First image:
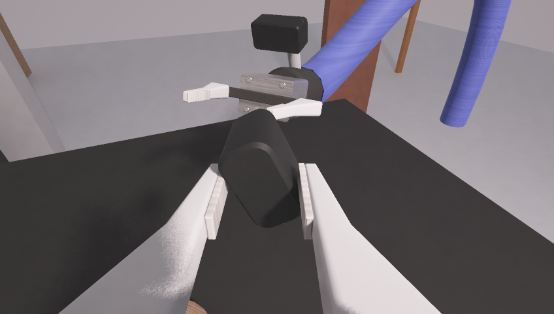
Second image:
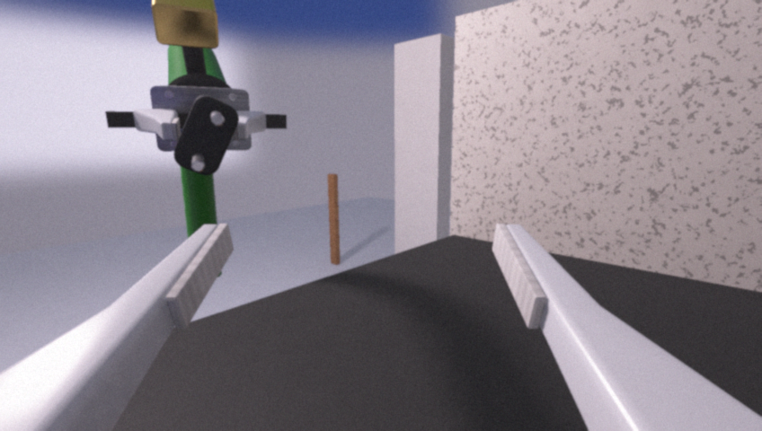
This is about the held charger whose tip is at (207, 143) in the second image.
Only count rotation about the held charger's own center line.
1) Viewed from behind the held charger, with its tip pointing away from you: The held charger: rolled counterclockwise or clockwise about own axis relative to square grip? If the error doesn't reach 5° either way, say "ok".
Counterclockwise

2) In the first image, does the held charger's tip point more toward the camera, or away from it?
Away

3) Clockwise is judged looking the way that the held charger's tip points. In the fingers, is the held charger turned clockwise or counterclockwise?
Counterclockwise

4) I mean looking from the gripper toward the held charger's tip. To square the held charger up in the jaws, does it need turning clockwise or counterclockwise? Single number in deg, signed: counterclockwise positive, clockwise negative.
-26

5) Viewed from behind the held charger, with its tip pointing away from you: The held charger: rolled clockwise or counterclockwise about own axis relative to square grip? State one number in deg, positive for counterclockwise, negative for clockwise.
26
